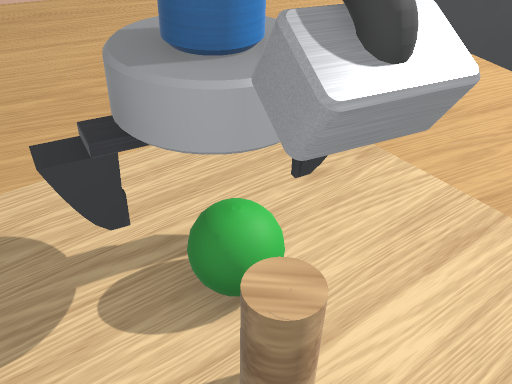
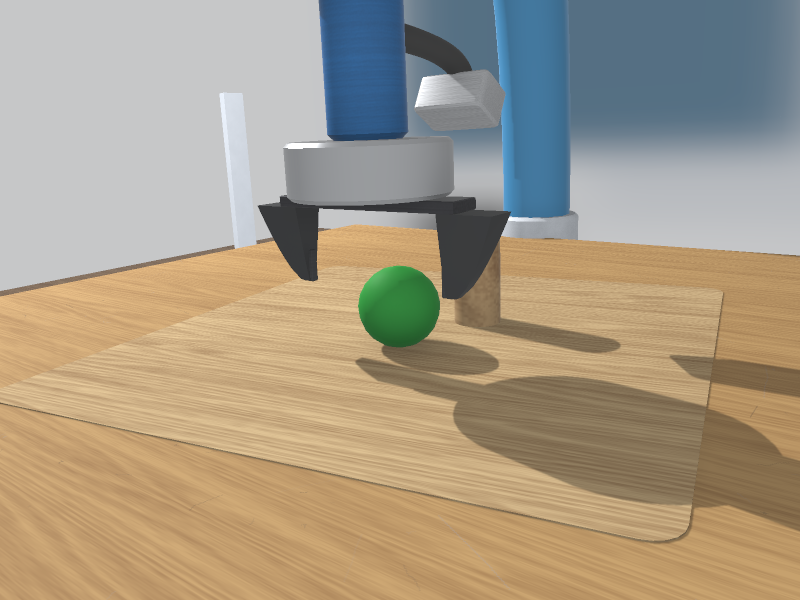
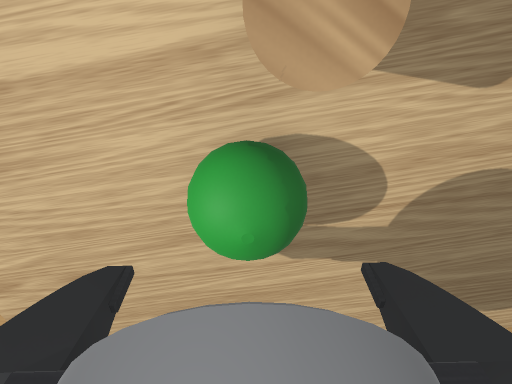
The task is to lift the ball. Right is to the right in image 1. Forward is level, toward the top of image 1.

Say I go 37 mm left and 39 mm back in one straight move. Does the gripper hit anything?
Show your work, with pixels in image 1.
Path of the gripper's tip: [216, 198] to [120, 251]
Height above the table: 37 mm to 37 mm
After 30 mm, a finger hits the ball at [254, 202].
Answer: Yes.
